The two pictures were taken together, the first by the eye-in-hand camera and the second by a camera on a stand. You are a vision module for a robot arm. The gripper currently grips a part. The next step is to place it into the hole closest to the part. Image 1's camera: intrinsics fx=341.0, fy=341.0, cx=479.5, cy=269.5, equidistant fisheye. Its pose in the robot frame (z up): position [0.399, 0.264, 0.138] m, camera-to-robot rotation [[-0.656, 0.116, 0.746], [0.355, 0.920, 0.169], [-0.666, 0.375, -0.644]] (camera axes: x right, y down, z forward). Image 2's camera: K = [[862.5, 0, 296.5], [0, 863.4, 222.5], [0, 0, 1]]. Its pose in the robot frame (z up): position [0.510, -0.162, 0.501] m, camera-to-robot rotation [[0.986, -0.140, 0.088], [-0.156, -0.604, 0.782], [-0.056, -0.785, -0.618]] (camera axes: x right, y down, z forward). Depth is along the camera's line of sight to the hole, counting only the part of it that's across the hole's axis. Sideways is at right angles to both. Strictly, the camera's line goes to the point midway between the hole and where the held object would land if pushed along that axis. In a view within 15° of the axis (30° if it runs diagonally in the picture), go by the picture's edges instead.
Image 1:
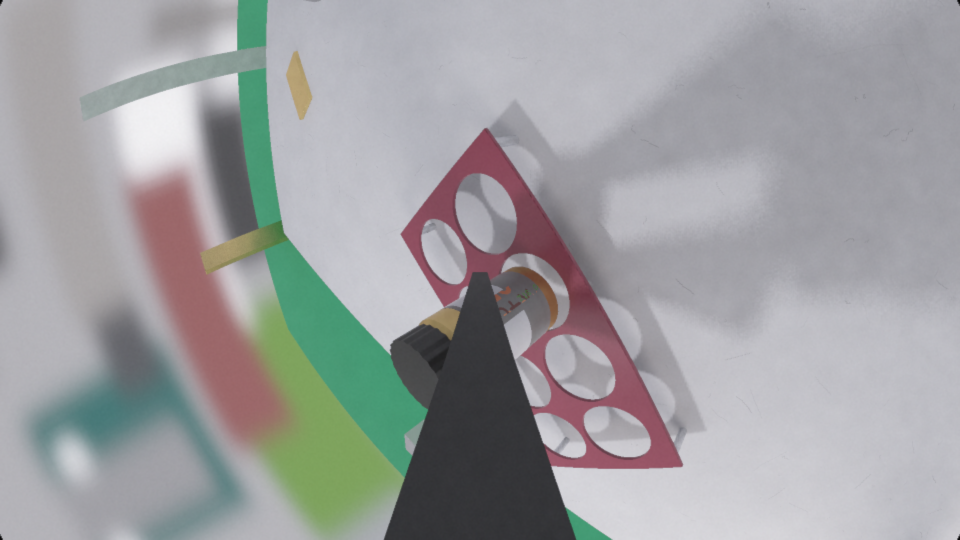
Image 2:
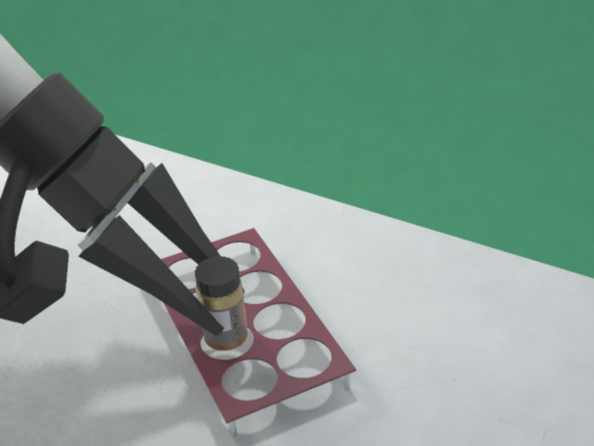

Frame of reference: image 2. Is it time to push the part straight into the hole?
Yes. It's lined up and straight, so slide it straight in.
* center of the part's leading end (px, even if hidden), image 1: (529, 298)
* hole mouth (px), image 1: (531, 294)
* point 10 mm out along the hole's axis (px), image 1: (519, 303)
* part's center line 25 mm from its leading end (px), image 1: (495, 323)
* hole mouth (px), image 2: (227, 339)
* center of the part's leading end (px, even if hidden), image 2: (226, 336)
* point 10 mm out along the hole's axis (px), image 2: (225, 330)
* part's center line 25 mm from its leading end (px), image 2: (222, 313)
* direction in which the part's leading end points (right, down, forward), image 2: [0.05, 0.78, 0.62]
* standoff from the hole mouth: 2.7 mm
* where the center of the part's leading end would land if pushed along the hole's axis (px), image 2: (226, 338)
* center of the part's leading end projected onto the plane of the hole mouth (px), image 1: (532, 295)
